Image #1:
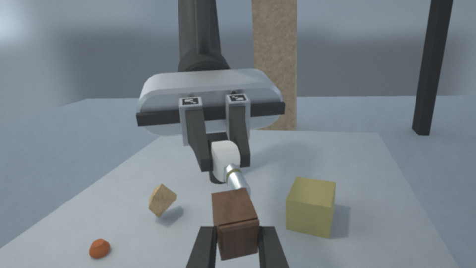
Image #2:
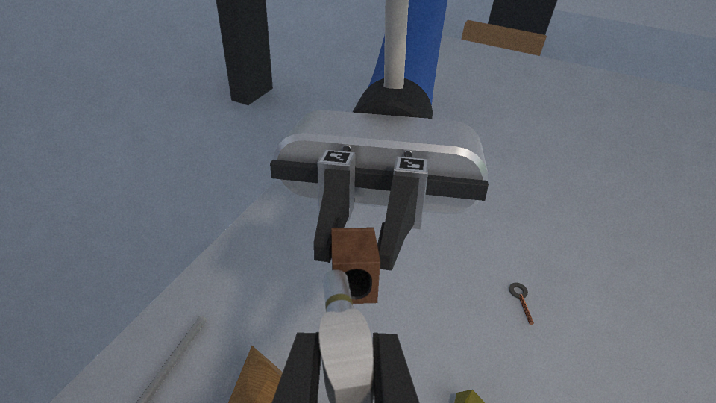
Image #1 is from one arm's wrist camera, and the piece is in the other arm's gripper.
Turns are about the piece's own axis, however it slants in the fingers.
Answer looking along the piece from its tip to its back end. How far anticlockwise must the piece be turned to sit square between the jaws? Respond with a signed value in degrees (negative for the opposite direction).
4
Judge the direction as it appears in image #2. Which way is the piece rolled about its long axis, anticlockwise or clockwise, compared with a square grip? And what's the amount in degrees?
4° anticlockwise
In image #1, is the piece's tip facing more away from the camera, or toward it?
Toward
